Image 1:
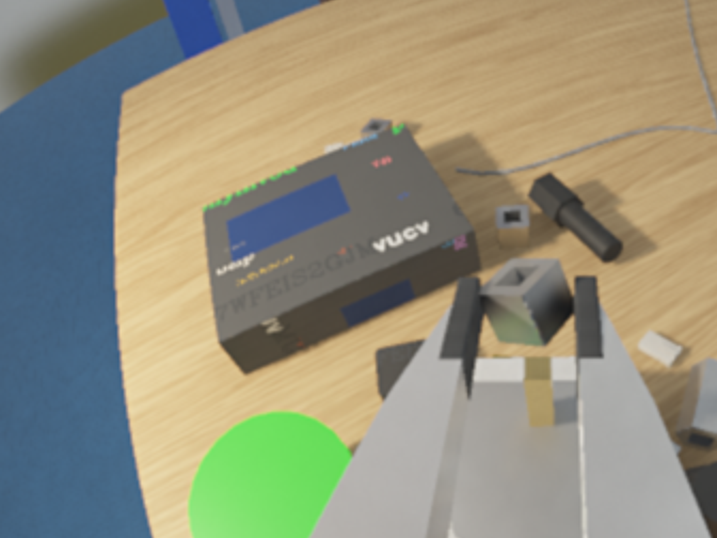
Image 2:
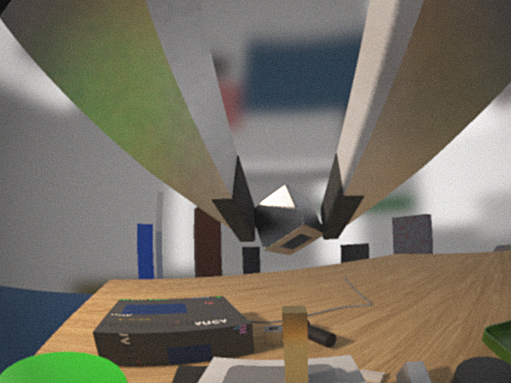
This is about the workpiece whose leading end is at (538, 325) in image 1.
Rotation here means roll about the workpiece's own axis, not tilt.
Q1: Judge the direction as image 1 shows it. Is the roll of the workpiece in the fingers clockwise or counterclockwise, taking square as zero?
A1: clockwise
